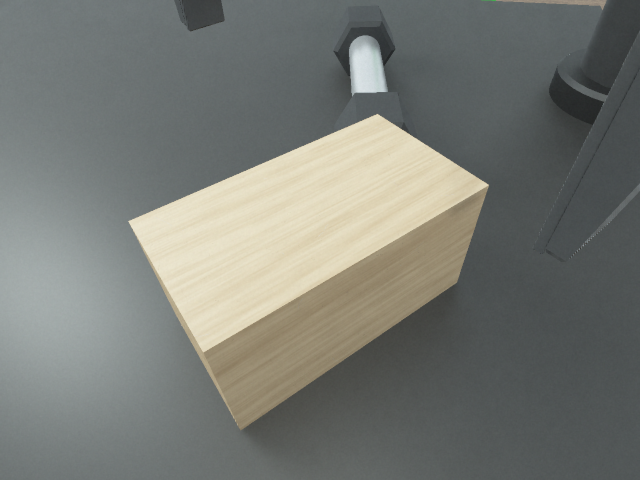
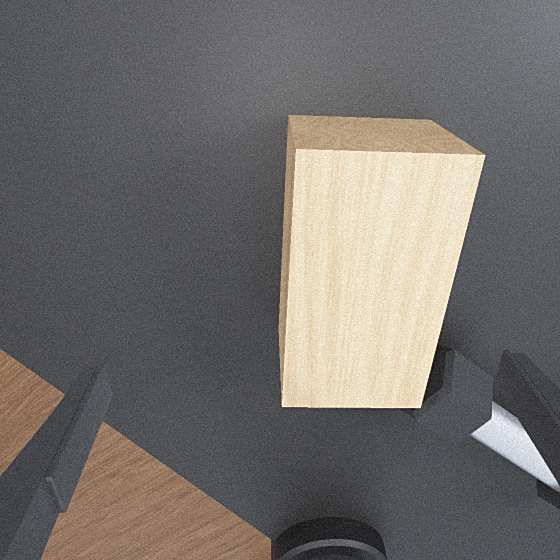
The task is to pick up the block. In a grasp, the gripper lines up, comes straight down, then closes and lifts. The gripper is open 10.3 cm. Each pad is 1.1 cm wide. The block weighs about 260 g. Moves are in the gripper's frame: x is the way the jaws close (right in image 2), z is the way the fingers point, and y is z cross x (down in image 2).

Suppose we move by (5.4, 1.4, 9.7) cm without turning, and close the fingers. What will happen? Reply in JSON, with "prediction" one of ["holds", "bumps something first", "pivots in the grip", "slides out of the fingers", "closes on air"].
{"prediction": "bumps something first"}

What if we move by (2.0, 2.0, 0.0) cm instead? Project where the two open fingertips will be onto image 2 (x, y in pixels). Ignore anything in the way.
(192, 430) and (550, 417)

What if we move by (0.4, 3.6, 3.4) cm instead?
(166, 390) and (447, 380)

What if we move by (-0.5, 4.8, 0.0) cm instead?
(125, 496) and (451, 483)

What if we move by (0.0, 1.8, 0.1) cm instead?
(123, 425) and (483, 412)

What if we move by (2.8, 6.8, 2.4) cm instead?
(236, 470) and (505, 460)

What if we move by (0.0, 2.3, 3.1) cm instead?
(149, 368) and (445, 358)
